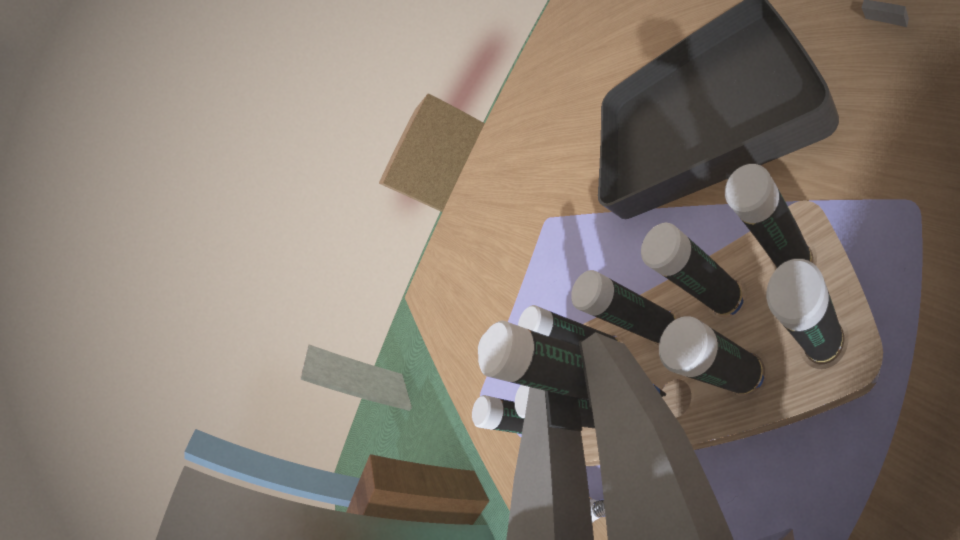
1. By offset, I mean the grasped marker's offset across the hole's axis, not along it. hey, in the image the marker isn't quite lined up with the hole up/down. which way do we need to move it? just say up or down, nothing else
down

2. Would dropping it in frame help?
Yes
